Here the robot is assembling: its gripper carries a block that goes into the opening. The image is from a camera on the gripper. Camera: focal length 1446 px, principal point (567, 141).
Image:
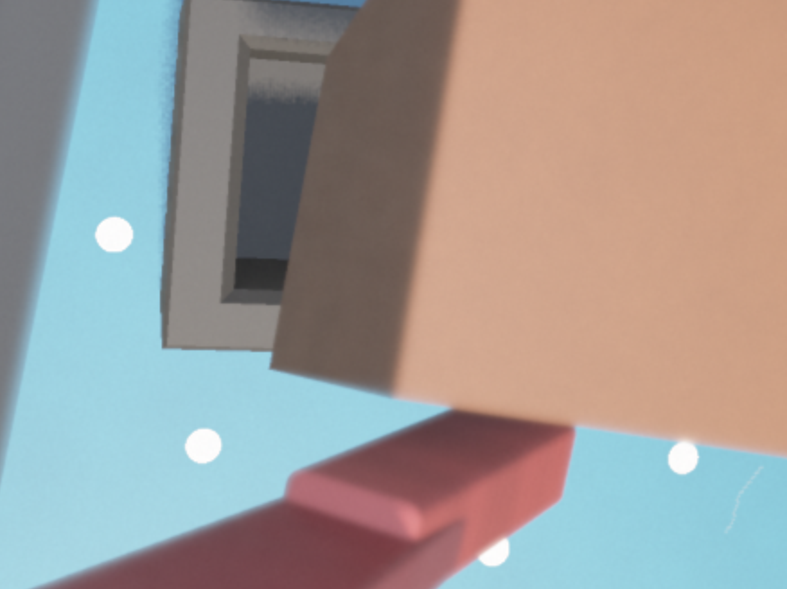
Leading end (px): (451, 238)
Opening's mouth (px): (364, 176)
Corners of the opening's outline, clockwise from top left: (251, 48), (488, 67), (471, 299), (234, 290)
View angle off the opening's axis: 9°
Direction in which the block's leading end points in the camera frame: [-0.28, 0.13, 0.95]
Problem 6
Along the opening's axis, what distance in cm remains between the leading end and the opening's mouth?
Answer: Can't tell exactly when looking along the axis: probably 5.00 to 7.40 cm. A look from the side would help.
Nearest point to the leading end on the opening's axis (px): (434, 203)
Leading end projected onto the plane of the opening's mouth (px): (376, 203)
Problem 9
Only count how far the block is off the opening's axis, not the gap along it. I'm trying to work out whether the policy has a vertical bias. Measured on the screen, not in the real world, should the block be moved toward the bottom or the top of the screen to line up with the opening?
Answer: Top
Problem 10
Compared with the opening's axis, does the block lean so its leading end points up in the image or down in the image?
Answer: Down
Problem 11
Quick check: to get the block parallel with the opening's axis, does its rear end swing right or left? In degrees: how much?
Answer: Left, 1°
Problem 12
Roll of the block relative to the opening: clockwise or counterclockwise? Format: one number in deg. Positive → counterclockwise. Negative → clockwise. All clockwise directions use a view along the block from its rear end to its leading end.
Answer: -7
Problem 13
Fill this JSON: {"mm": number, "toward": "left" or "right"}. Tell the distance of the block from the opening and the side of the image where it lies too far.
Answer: {"mm": 2.0, "toward": "right"}
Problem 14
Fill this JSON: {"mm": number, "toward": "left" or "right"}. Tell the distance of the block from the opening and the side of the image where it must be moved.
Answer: {"mm": 2.0, "toward": "left"}
